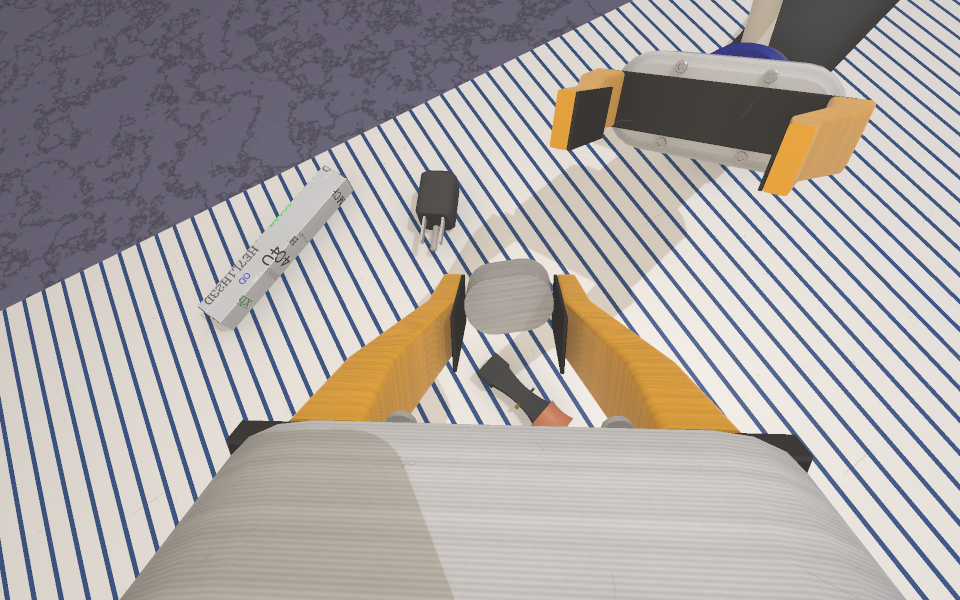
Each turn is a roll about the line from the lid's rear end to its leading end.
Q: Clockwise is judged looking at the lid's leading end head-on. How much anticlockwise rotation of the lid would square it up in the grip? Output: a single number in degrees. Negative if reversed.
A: 10
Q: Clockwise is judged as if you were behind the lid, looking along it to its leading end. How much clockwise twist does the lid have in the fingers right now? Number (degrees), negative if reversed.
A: -10
